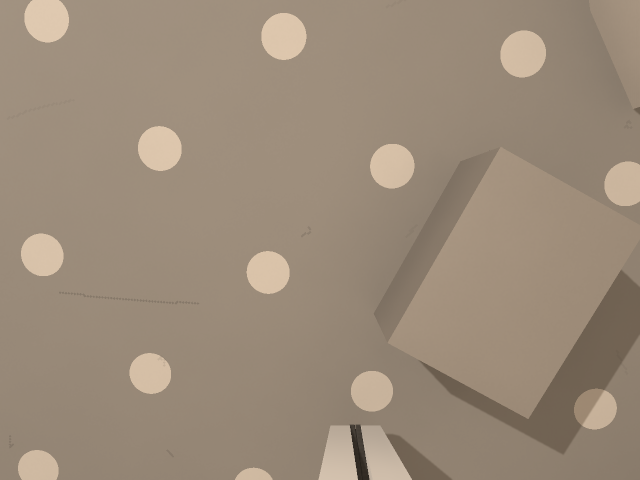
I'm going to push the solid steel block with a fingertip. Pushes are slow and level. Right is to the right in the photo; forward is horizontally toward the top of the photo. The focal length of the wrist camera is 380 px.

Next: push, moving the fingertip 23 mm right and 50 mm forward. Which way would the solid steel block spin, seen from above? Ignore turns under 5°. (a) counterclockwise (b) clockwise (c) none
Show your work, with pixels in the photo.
The push goes from [354, 432] to [423, 294].
In the photo, it goes mostly up.
The center of mass is at [490, 277]. Projected to the push's height, it's at [481, 273].
The push's line passes left of the center of mass.
Pushing up, left of the center of mass, turns it clockwise.
Answer: b
